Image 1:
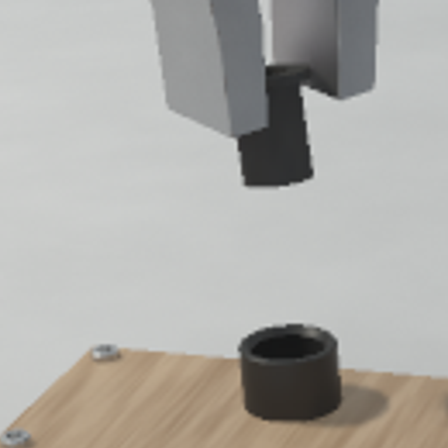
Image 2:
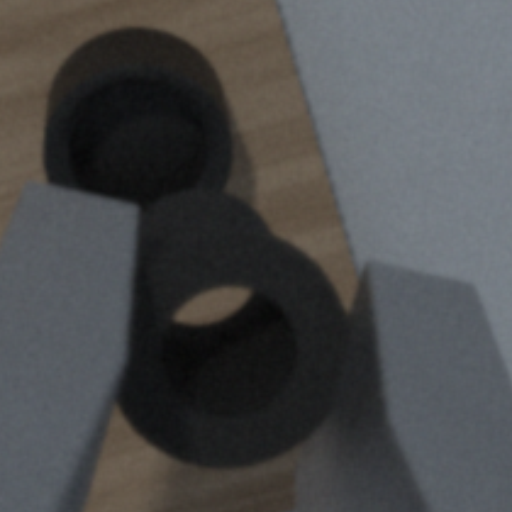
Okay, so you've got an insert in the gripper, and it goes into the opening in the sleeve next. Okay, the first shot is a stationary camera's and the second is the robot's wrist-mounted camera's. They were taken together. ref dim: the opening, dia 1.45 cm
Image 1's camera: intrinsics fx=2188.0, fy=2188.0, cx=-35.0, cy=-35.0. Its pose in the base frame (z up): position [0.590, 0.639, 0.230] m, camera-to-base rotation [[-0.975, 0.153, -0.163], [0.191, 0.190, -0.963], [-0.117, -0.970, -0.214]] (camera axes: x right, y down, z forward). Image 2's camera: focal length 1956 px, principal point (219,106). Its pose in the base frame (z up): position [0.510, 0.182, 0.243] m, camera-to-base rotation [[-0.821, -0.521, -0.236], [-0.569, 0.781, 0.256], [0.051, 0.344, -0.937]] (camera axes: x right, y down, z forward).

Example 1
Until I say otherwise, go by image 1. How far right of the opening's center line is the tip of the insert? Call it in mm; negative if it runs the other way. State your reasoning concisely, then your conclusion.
Tip at (278,179), opening at (287,342)
Gap along the axis ≈ 32.6 mm
Pushed straight in, it lands at (292,332)
Its miss has a component of 5.8 px right
Scale that way ≈ 4.99 px/mm
Offset = 5.8 / 4.99 = 1.2 mm
Final answer: 1.2
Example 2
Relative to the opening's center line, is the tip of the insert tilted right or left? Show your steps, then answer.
Tip at (278,179)
10 mm back along its center line: (271,130)
If it were straight, that would be at (274,132)
The difference has a component of 2.7 px left
At about 5.06 px/mm, that's 2.7 / 5.06 = 0.5 mm
Its rear end leans asin(0.5 / 10) = 3° that way, so its tip points right
Final answer: Right
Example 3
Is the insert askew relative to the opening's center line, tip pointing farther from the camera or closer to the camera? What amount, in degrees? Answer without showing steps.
7 degrees closer
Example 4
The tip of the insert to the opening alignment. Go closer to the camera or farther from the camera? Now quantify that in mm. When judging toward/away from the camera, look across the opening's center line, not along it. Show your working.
Image 1: tip at (278,179), opening at (287,342)
Image 2: tip at (198,266), opening at (138,155)
Let g be the gap along the axis, d the offset away from image 1's camera, and s the offset to the right in image 1
s ≈ 1.2 mm
In image 1 it looks 32.1 mm out along the axis: 0.92 g + 0.39 d = 32.1
In image 2 it looks 5.0 mm across the axis (right is positive): 0.8 d + 0.6 s = 5.0
Solving: g = 32.6 mm, d = 5.4 mm
Final answer: 5.4 mm closer
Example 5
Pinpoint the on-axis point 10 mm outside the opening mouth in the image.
(283,296)
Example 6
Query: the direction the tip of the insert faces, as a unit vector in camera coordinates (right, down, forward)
[0.16, 0.98, 0.08]
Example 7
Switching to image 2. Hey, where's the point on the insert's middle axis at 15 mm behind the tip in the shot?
(219,323)
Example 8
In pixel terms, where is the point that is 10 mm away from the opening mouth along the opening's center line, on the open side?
(139,192)
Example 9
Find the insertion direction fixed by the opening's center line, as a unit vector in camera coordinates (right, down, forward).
[-0.05, -0.34, 0.94]
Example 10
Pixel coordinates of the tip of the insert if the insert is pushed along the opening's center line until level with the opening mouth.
(185,133)
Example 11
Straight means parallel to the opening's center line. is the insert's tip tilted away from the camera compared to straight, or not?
yes
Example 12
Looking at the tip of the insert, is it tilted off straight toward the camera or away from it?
Away
